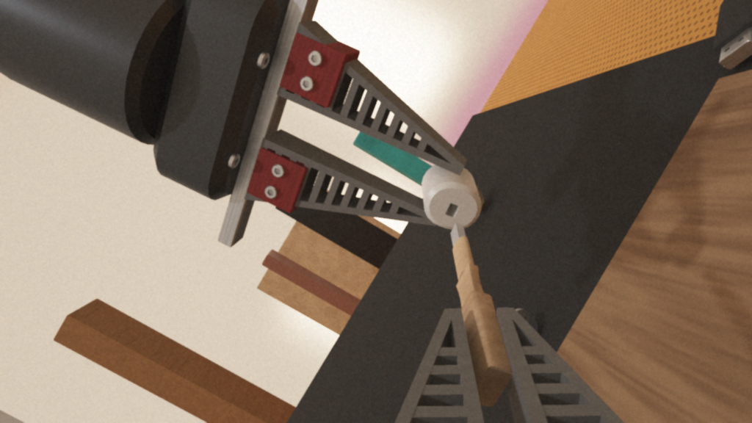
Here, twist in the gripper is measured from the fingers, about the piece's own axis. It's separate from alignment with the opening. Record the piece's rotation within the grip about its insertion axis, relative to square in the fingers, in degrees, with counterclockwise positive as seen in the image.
-23°
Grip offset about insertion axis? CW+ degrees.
+23°
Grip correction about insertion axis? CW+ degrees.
-23°
